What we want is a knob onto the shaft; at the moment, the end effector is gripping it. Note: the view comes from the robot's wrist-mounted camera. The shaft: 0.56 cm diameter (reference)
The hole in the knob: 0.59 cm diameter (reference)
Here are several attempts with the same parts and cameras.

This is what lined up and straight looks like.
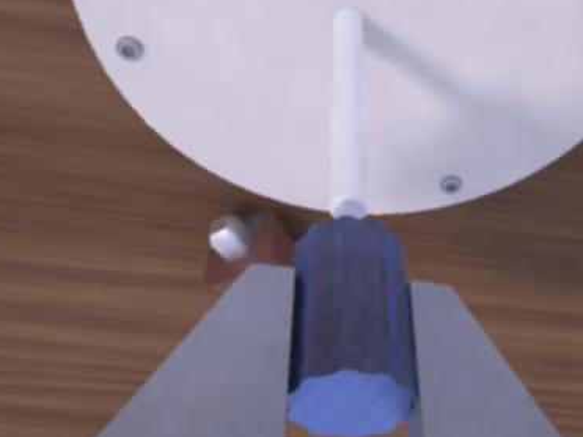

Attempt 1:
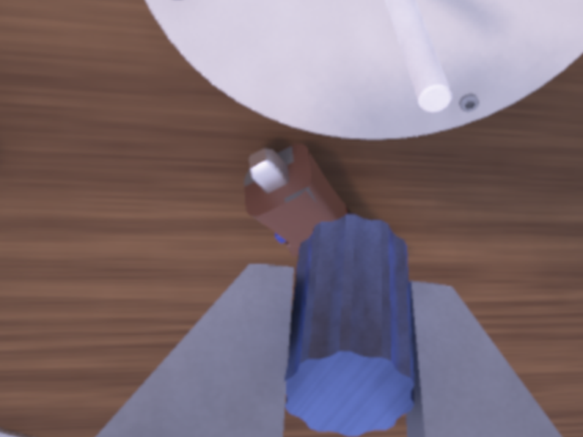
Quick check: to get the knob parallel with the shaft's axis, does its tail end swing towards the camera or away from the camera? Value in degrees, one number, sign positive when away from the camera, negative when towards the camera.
10
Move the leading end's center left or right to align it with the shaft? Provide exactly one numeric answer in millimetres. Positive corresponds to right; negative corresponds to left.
18.0
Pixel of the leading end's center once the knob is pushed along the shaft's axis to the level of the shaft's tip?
[329, 125]

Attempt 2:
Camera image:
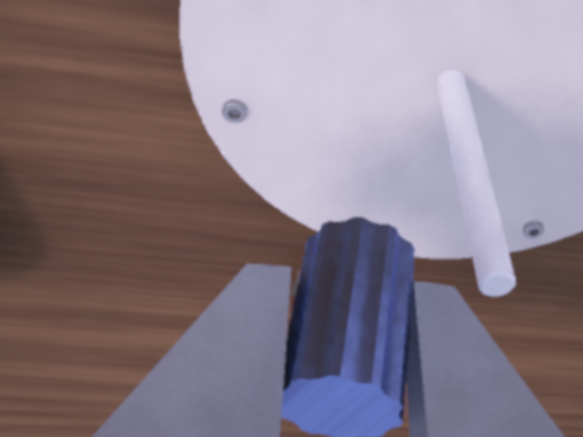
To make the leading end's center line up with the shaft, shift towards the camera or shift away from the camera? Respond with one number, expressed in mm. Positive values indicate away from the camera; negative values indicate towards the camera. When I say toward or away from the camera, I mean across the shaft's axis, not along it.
13.3
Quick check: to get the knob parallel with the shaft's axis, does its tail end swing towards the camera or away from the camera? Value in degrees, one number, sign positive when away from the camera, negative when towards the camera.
-1
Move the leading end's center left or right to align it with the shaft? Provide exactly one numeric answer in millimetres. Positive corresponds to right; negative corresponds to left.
18.7
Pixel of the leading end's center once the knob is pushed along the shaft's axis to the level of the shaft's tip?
[360, 245]

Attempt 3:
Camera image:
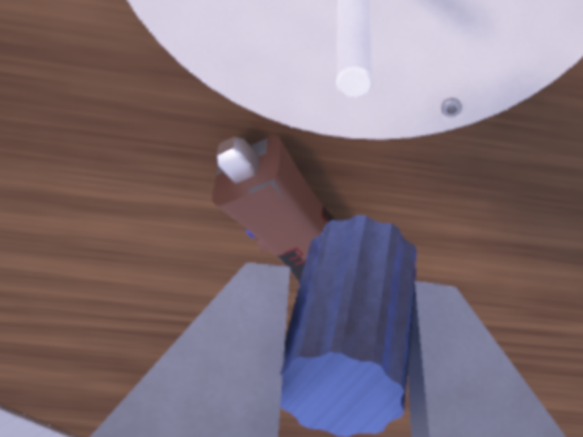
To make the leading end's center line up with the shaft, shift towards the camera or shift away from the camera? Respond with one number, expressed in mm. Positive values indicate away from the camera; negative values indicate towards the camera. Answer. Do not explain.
-10.9
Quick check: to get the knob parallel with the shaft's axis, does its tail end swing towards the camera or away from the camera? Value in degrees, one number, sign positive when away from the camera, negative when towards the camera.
6
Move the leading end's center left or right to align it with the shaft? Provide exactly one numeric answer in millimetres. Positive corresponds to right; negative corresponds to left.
-0.8
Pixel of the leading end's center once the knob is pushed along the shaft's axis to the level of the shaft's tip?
[360, 138]

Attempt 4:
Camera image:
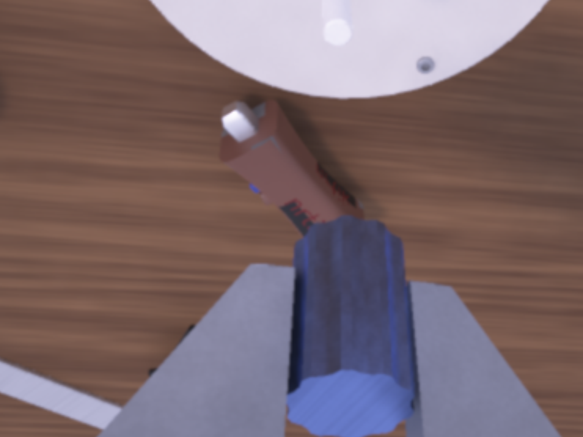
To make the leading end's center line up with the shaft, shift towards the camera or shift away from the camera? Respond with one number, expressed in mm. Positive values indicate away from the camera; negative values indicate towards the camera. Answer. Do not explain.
-1.8
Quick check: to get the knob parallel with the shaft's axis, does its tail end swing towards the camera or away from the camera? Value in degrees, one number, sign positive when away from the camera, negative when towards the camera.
1
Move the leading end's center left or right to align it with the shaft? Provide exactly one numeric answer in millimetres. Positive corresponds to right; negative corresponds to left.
0.5
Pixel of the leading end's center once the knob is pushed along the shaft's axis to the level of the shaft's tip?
[336, 42]

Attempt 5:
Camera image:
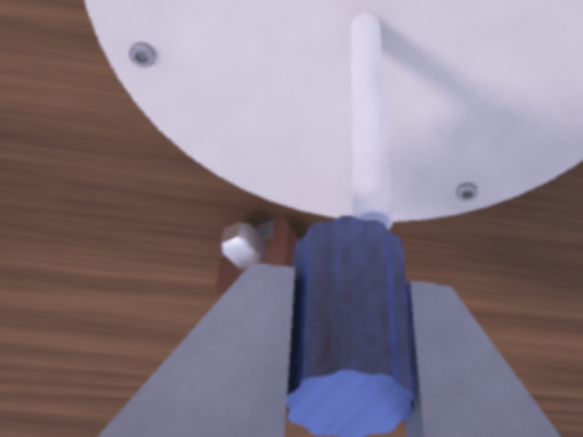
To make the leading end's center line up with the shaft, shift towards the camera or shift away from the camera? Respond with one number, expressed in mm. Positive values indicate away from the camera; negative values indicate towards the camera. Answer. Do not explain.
-0.6
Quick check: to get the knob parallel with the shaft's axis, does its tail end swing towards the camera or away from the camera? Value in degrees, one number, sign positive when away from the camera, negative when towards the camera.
0
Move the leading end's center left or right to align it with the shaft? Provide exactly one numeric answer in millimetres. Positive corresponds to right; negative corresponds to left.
3.4
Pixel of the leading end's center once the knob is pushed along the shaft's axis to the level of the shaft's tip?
[349, 227]

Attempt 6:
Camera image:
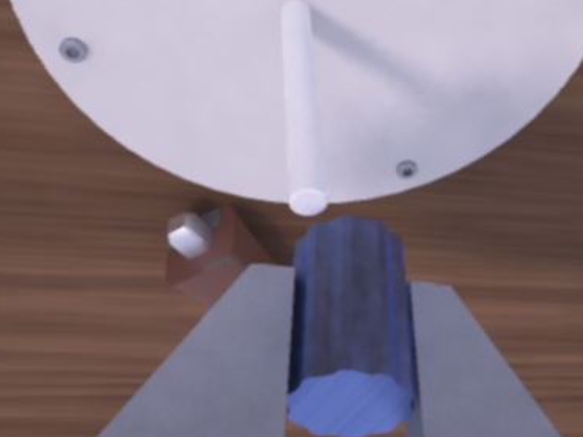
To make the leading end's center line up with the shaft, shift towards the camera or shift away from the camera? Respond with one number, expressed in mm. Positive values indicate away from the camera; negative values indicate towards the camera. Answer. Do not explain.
-0.1
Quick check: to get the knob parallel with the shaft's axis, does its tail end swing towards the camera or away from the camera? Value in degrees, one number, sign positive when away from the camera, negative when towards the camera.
1
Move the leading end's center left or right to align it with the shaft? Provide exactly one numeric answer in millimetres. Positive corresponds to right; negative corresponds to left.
-5.1
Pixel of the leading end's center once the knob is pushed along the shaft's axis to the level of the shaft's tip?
[343, 201]

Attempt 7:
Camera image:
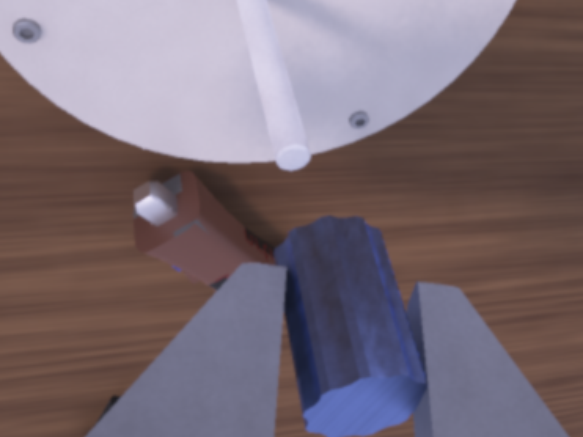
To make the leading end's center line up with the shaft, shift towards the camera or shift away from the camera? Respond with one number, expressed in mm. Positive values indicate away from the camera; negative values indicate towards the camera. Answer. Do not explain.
3.2
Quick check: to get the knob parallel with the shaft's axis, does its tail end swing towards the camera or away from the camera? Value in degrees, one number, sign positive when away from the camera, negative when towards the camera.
0
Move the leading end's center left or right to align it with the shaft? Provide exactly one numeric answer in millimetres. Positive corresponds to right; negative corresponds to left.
-1.4
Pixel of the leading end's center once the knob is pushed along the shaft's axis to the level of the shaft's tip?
[298, 143]
